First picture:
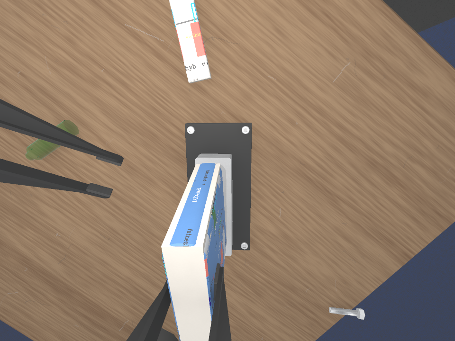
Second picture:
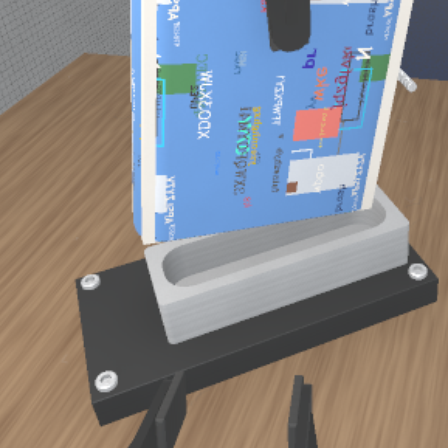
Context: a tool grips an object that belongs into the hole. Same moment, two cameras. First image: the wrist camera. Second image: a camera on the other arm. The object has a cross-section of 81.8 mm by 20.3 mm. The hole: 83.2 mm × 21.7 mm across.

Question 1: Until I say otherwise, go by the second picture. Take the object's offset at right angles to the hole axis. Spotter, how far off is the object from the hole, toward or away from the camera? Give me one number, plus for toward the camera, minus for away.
+1.6 mm
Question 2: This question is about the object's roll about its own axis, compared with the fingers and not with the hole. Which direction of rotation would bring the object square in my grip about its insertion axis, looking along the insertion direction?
Clockwise
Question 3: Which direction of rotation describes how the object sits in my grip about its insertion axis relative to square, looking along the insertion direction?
Counterclockwise
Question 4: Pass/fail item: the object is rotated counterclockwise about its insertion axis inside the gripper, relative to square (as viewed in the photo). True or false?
True
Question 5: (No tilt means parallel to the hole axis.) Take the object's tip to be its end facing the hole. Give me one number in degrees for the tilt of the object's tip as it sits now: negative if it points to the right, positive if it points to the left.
+11°
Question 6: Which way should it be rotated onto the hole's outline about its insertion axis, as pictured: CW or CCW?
CW
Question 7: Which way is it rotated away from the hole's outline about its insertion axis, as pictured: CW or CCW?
CCW
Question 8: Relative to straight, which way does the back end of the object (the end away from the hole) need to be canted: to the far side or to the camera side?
Camera side
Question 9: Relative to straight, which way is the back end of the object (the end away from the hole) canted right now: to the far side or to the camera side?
Far side
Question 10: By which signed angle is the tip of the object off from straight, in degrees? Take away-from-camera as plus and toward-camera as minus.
-3°
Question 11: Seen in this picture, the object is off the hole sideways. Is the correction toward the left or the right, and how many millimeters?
Toward the right, 6.6 mm
